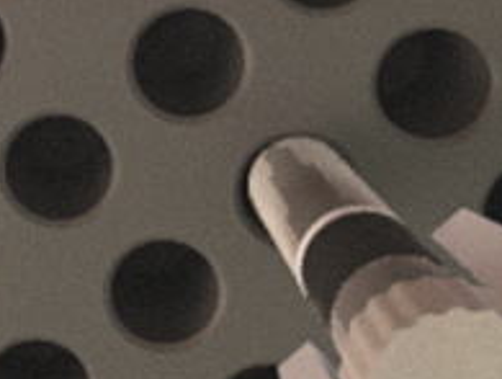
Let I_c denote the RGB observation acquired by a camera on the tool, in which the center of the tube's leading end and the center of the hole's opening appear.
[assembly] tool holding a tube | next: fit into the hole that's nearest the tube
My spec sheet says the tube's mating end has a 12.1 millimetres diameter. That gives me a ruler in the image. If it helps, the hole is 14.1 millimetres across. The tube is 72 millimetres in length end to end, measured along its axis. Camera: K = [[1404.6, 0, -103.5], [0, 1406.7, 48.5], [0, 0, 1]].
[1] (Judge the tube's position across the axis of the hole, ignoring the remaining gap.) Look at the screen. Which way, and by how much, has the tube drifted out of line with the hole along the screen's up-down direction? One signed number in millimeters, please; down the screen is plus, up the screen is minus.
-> -1.8 mm
